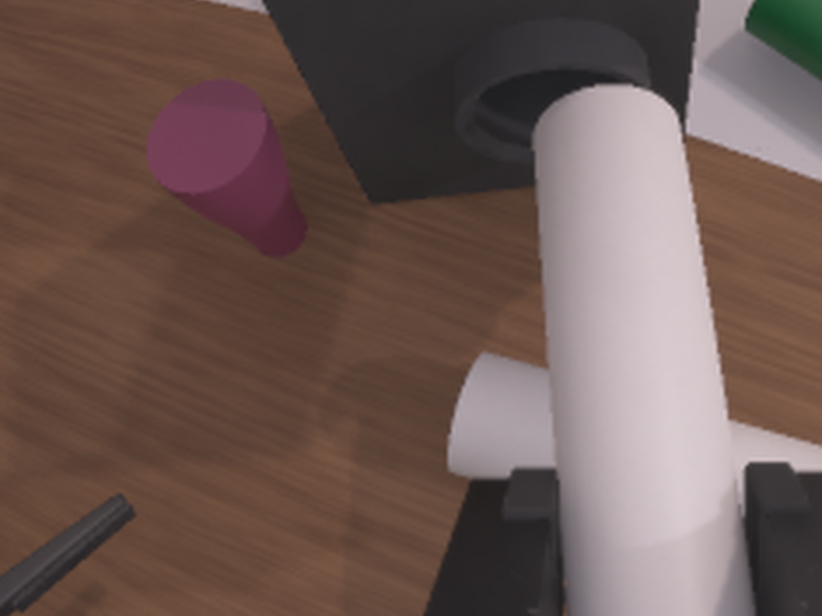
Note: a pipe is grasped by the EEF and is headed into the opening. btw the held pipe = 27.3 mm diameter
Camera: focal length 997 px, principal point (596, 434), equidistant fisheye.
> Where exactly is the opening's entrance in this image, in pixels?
(554, 118)

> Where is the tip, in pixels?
(606, 135)

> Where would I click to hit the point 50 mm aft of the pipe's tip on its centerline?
(634, 371)

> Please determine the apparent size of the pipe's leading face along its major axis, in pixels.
146 px

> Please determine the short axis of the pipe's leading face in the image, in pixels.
95 px

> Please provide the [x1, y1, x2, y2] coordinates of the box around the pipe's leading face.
[533, 84, 679, 181]

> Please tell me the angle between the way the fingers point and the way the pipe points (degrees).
48°

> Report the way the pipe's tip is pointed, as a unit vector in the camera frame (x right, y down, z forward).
[-0.08, -0.91, 0.41]

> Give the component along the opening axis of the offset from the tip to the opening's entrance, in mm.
6 mm

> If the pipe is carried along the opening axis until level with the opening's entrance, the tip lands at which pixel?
(604, 109)

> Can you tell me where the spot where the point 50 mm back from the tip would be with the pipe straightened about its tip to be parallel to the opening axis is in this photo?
(634, 394)

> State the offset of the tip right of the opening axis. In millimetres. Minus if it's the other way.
+9

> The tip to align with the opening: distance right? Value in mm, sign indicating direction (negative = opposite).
-9

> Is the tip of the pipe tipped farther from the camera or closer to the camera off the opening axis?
farther

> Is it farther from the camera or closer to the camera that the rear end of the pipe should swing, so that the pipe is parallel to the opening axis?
farther
